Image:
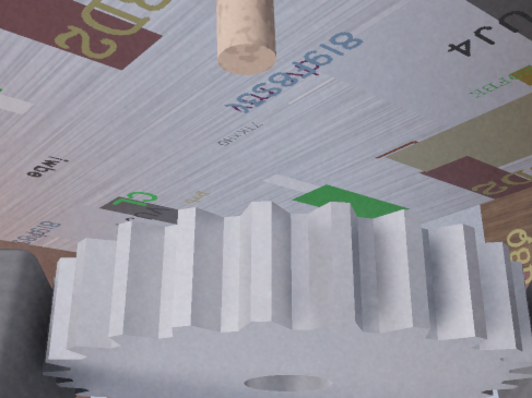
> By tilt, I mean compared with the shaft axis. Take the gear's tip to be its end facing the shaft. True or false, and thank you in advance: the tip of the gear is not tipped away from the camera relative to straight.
False
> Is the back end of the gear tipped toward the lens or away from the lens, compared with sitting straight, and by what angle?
Toward the lens, 4°
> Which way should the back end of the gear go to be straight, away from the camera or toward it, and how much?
Away from the camera, 4 degrees.
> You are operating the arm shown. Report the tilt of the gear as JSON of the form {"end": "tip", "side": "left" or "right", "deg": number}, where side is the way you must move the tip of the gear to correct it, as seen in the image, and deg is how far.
{"end": "tip", "side": "left", "deg": 2}
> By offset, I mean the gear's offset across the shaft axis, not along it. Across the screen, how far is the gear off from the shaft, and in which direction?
3.3 mm to the right
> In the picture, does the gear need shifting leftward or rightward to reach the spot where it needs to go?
It needs shifting leftward.
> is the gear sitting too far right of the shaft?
yes
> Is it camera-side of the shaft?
Yes.
